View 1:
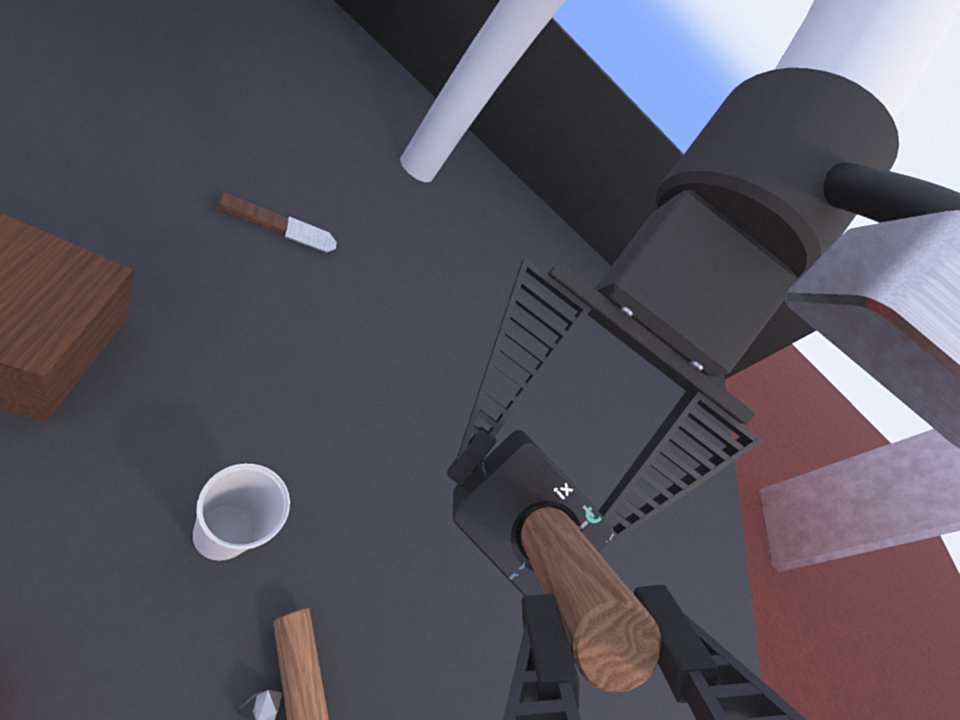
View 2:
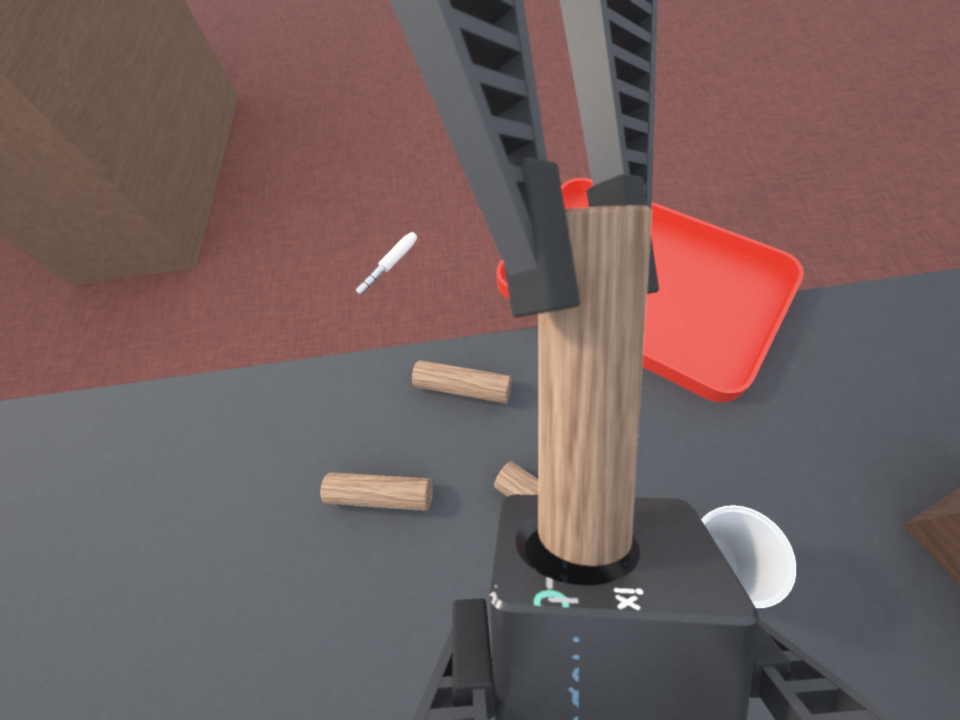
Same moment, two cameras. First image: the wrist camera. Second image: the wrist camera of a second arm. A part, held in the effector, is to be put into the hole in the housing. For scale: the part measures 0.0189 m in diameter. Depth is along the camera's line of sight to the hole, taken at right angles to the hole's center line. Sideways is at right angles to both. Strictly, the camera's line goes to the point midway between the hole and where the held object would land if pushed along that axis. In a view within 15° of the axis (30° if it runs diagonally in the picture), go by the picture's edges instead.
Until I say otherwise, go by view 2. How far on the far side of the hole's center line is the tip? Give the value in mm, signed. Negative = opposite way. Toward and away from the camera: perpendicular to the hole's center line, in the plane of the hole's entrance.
-1.1

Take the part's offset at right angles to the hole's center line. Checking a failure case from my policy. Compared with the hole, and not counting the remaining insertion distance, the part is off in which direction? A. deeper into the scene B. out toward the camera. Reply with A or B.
B

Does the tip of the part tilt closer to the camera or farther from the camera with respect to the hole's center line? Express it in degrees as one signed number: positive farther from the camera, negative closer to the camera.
2

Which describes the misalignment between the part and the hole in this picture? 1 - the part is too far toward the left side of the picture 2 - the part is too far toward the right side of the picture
2

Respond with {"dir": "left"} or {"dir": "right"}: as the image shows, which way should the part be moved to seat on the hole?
{"dir": "left"}

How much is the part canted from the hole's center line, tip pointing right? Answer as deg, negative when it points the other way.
-1

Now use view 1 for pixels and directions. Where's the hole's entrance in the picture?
[546, 537]

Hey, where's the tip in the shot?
[547, 534]

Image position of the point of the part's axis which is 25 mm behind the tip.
[566, 564]

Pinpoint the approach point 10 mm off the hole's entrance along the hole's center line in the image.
[552, 549]

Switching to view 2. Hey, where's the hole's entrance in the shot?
[576, 542]

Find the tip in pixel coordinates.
[584, 537]

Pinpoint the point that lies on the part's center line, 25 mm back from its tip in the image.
[587, 427]

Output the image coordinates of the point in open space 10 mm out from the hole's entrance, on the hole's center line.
[576, 500]

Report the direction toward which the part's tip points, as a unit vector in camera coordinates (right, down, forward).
[0.04, 0.96, 0.26]

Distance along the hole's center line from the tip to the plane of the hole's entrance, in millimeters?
2.2 mm

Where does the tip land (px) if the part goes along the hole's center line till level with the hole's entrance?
[584, 546]

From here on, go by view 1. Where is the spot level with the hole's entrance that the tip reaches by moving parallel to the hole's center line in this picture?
[546, 531]
